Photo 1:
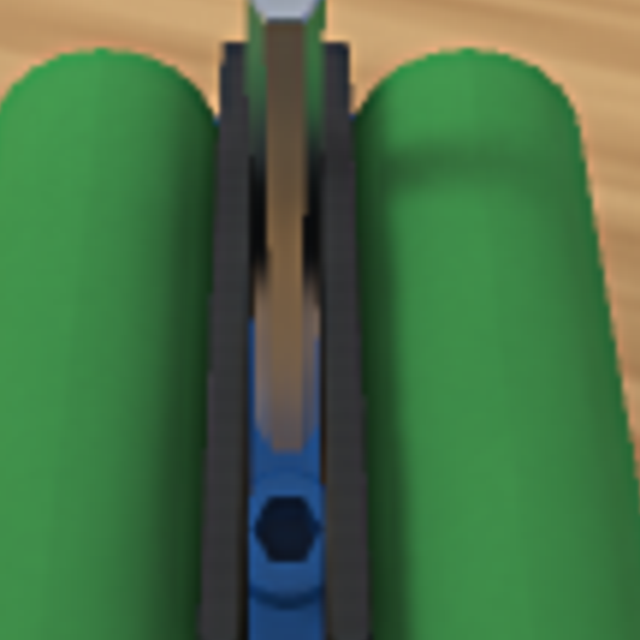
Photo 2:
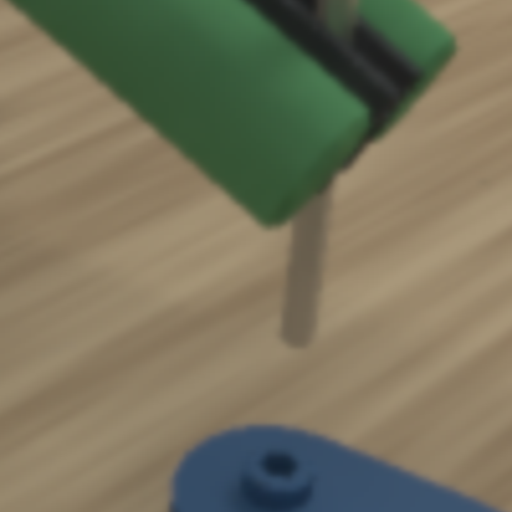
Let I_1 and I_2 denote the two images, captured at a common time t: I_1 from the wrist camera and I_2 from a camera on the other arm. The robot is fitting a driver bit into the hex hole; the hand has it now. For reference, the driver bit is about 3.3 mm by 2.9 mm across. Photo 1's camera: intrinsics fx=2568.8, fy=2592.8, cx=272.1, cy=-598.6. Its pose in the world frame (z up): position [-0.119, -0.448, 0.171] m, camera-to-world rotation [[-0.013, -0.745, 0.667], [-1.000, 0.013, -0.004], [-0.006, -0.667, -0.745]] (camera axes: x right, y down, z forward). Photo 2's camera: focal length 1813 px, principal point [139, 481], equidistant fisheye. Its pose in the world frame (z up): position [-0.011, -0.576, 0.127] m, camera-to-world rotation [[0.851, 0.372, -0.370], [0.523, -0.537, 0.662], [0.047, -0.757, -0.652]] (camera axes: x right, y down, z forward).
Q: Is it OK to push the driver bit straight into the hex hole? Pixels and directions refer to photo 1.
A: Yes. It's lined up and straight, so guide it straight in.
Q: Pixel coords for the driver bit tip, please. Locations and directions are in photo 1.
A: [286, 427]
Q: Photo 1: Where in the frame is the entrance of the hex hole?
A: [286, 528]
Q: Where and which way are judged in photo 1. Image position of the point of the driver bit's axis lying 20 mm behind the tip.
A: [285, 276]
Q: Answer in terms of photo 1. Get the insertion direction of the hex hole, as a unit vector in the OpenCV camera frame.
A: [0.01, 0.67, 0.75]
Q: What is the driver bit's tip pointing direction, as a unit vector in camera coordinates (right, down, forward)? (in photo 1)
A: [0.01, 0.67, 0.75]
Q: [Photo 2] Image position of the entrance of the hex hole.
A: [279, 465]
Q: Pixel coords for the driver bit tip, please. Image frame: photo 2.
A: [297, 339]
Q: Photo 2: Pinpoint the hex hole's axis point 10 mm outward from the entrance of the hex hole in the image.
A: [289, 385]
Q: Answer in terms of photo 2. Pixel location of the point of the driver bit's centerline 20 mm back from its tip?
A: [319, 156]
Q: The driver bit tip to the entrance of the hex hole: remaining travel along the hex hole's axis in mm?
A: 16 mm
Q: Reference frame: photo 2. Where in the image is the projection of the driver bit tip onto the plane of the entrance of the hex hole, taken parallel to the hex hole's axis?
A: [281, 466]
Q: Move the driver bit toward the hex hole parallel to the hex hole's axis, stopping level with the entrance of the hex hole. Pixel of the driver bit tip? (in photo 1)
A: [286, 524]
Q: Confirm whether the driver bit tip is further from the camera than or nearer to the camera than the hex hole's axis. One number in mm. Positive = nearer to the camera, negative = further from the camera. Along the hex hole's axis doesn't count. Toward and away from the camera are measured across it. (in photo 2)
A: 0
